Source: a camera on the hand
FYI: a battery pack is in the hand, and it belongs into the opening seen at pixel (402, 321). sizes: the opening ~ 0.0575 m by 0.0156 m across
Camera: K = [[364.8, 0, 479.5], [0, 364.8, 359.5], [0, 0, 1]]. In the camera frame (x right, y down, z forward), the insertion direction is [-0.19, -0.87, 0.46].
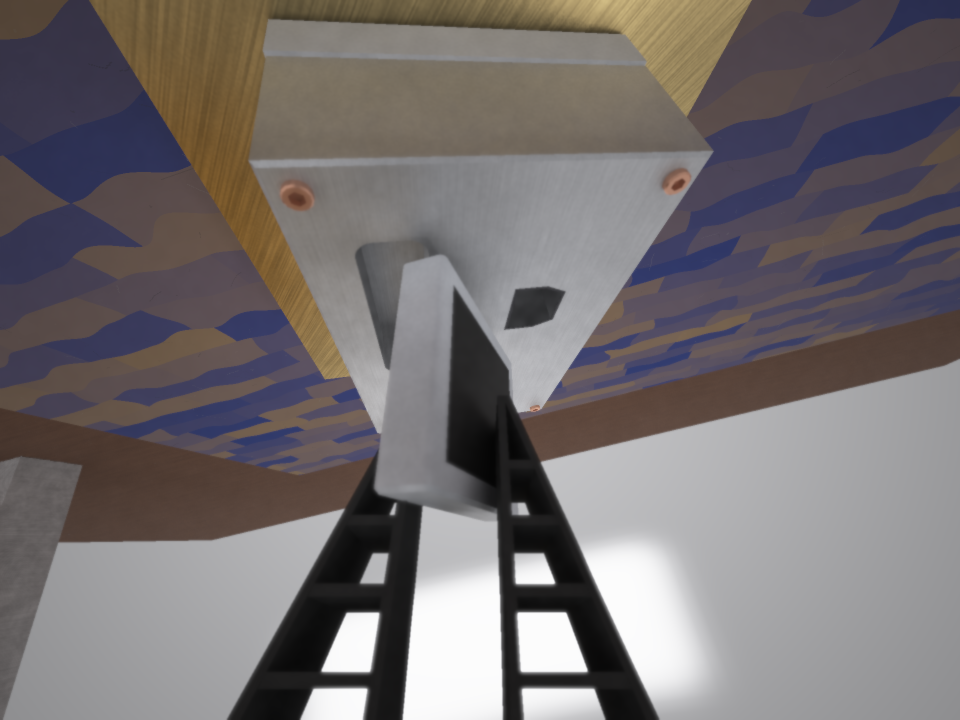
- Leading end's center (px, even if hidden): (468, 322)
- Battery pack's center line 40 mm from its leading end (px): (465, 478)
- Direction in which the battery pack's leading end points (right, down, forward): [0.00, -0.88, 0.48]
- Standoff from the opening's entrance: 5 mm
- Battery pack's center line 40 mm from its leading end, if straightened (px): (500, 475)
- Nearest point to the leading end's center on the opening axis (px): (404, 338)
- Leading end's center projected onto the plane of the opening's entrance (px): (464, 306)
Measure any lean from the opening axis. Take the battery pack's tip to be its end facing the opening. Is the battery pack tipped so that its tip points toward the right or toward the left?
Its tip points toward the right.
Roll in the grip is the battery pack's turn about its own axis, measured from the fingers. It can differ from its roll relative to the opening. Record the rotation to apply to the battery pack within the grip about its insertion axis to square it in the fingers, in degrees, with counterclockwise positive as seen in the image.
-19.9°
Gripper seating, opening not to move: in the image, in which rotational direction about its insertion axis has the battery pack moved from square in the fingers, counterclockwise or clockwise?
Counterclockwise
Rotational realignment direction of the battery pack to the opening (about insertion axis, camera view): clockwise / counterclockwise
clockwise
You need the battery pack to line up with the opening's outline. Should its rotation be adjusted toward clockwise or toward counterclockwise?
It should be adjusted toward clockwise.
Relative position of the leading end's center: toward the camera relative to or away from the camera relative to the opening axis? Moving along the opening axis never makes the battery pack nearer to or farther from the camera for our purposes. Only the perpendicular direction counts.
Toward
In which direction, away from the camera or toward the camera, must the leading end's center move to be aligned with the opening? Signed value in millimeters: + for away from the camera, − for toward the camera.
3
